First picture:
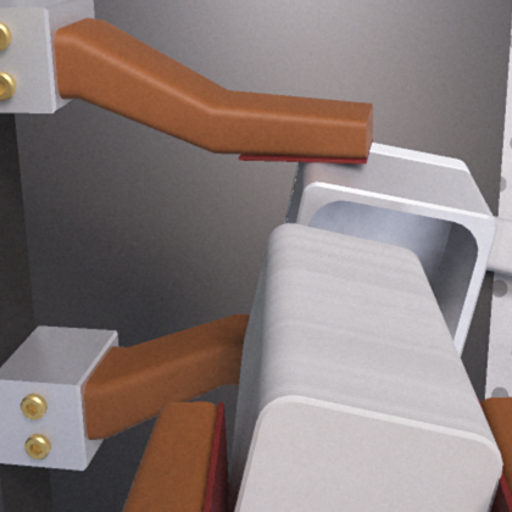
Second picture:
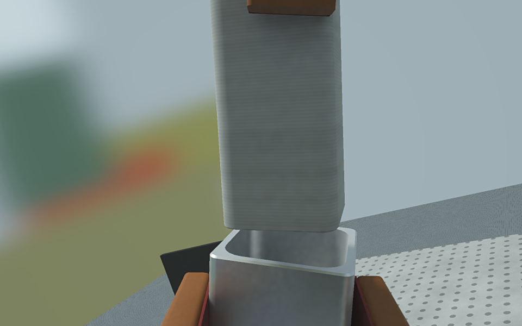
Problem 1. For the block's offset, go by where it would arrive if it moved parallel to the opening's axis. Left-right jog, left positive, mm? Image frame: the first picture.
-8 mm
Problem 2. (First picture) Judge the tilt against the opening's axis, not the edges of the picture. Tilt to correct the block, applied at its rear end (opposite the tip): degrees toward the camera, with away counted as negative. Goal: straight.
-5°
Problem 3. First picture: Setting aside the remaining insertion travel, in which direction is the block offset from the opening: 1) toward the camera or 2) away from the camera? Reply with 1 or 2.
1
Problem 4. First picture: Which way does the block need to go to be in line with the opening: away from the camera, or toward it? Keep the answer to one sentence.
It needs to go away from the camera.
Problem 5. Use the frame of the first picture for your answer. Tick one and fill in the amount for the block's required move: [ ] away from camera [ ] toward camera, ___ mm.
Away from camera, 2 mm
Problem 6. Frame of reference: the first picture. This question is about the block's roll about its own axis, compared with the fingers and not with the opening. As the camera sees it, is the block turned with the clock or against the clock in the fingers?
with
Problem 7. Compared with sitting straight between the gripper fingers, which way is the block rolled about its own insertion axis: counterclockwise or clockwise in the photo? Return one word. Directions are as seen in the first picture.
clockwise
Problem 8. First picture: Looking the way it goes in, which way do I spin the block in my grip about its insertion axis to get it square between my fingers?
Counterclockwise
